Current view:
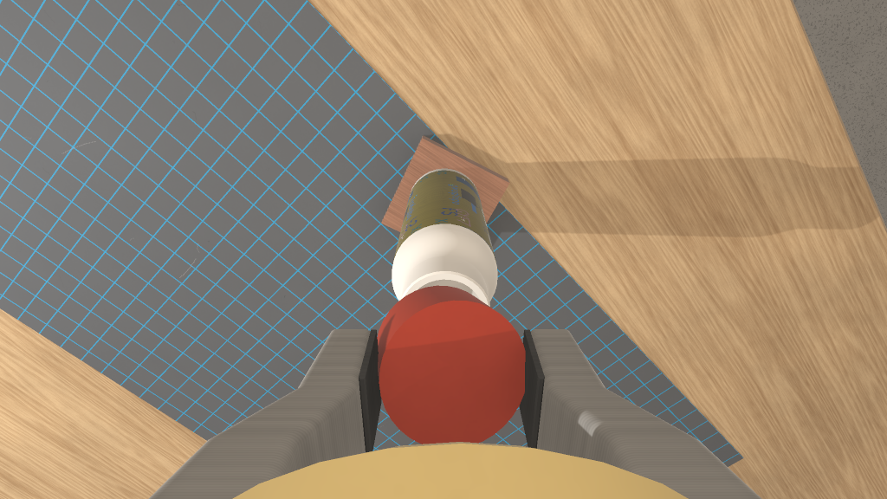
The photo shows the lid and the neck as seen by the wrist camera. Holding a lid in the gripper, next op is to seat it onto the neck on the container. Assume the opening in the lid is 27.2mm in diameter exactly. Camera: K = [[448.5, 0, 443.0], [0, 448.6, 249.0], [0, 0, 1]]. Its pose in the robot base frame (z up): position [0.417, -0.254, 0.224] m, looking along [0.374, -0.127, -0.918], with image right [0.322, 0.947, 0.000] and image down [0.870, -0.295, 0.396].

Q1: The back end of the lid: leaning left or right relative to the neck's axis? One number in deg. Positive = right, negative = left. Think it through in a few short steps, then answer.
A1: Leading end at (438, 347)
20 mm back along its center line: (455, 375)
If it were straight, that would be at (437, 405)
The difference has a component of 17.8 px right
At about 4.97 px/mm, that's 17.8 / 4.97 = 3.6 mm
Its back end leans asin(3.6 / 20) = 10° that way, so its leading end points left
So: 10
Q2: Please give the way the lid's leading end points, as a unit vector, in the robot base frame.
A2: [0.25, -0.28, -0.93]
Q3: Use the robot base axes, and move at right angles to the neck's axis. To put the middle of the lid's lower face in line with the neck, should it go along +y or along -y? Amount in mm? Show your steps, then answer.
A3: Move right ≈ 1.6 mm, along [0.33, 0.94, 0.00]
Move farther from the camera ≈ 0.9 mm, along [0.94, -0.33, 0.00]
y: 1.6 × 0.94 + 0.9 × -0.33 = 1.2 mm
So: +y, 1.2 mm
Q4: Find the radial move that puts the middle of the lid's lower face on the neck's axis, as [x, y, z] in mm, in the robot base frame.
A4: [1.3, 1.2, 0.0]
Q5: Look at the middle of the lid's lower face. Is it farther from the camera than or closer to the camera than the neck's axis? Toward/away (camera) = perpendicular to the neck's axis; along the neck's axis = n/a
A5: Closer
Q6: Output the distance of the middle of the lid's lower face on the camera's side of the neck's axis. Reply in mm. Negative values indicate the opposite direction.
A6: 0.9
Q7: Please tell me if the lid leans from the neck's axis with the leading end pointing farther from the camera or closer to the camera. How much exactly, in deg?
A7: Farther, 19 deg
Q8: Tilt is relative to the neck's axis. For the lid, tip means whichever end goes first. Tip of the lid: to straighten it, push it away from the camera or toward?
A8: Toward
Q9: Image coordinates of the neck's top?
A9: (444, 313)
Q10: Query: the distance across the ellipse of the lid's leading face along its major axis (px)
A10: 125 px
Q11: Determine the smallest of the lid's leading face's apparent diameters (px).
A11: 118 px
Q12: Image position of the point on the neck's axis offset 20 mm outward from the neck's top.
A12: (445, 357)
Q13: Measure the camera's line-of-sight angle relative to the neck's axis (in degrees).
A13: 31 deg
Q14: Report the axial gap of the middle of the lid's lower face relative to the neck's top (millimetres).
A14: 17.2 mm
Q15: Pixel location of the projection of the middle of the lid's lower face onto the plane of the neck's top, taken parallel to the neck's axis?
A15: (439, 310)
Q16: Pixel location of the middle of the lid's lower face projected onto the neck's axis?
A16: (445, 350)
